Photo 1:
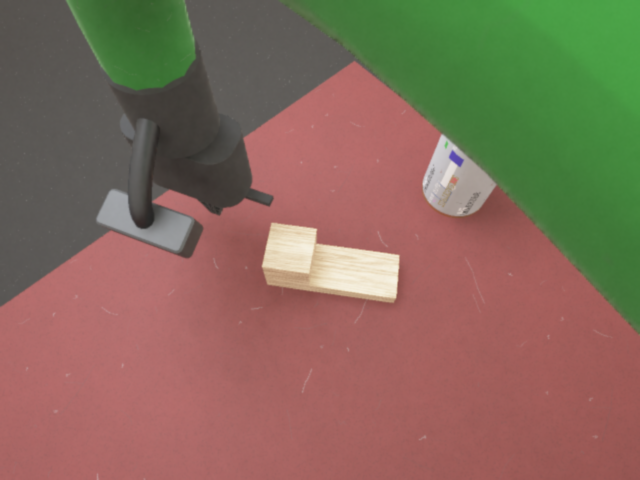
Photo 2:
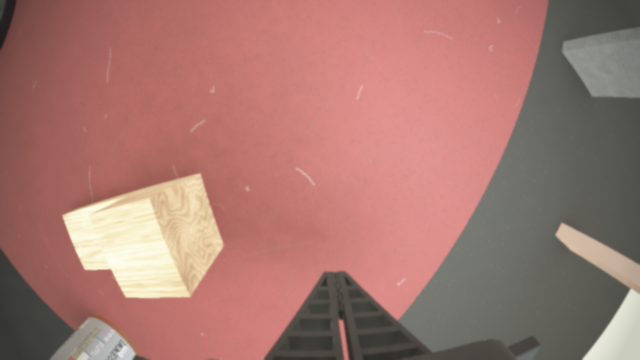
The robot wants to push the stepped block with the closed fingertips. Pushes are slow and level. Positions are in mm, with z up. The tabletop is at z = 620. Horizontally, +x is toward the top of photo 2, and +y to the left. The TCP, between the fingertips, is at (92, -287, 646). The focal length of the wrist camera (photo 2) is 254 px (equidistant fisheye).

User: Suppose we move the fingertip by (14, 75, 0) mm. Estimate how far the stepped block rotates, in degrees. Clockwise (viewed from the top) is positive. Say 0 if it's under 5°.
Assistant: 0

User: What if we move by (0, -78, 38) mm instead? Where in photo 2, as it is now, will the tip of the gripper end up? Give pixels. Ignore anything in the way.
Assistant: (522, 301)

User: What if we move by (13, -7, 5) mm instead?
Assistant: (352, 255)
